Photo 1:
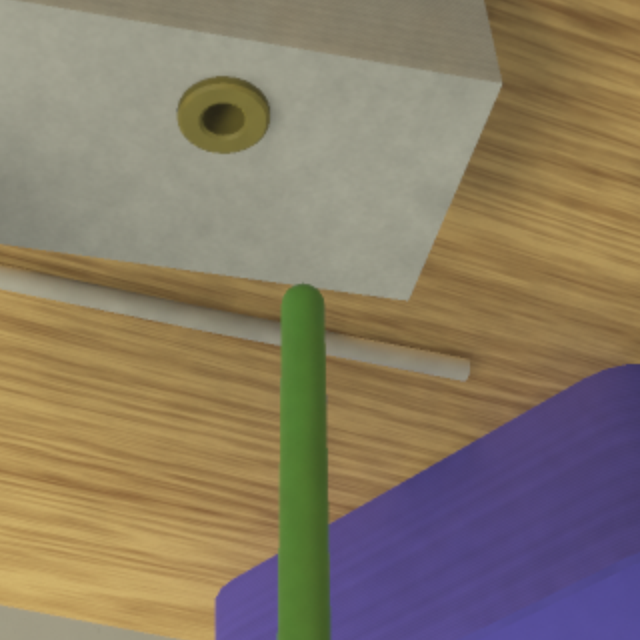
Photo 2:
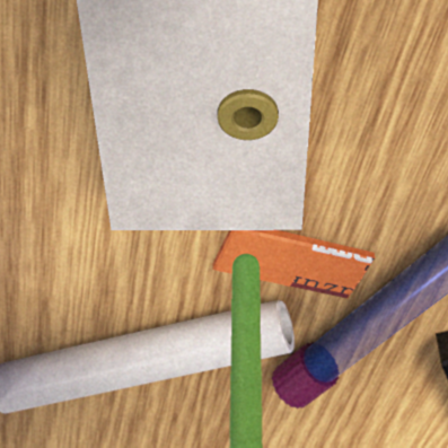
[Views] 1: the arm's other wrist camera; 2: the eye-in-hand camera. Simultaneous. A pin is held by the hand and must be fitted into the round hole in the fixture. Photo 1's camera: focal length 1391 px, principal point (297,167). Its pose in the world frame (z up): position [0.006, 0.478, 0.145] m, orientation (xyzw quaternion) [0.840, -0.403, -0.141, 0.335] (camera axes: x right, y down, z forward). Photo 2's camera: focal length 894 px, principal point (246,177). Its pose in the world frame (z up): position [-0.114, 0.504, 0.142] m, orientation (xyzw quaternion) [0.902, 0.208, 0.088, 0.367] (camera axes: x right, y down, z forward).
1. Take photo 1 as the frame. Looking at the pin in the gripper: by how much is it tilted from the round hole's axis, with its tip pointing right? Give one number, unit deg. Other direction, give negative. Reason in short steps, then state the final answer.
Tip at (303,289)
30 mm back along its center line: (304,568)
If it were straight, that would be at (316,568)
The difference has a component of 12.3 px left
At about 12.55 px/mm, that's 12.3 / 12.55 = 1.0 mm
Its tail end leans asin(1.0 / 30) = 2° that way, so its tip points right
Answer: 2
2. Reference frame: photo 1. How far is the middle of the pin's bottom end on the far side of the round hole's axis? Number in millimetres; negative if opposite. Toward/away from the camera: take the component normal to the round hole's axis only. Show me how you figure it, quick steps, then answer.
Photo 1: tip at (303,289), round hole at (223,121)
Photo 2: tip at (246,257), round hole at (247,119)
Let g be the gap along the axis, d the offset away from photo 1's camera, and s the offset to the right in photo 1
s ≈ 7.6 mm
In photo 1 it looks 15.9 mm out along the axis: 0.65 g + 0.76 d - 0.03 s = 15.9
In photo 2 it looks -0.5 mm across the axis (right is positive): -0.98 d + 0.22 s = -0.5
Solving: g = 22.2 mm, d = 2.2 mm
Answer: 2.2
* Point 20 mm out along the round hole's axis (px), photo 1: (222,258)
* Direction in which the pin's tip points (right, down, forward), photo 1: [0.00, -0.68, 0.74]
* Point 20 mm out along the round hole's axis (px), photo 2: (248,209)
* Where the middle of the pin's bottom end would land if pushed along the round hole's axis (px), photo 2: (245,155)
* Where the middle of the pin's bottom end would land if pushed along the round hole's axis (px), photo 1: (295,136)
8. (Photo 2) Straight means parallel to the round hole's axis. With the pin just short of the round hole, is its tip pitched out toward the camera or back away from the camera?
Back away from the camera
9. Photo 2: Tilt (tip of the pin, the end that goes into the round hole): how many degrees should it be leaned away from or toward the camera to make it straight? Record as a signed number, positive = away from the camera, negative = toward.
-2°
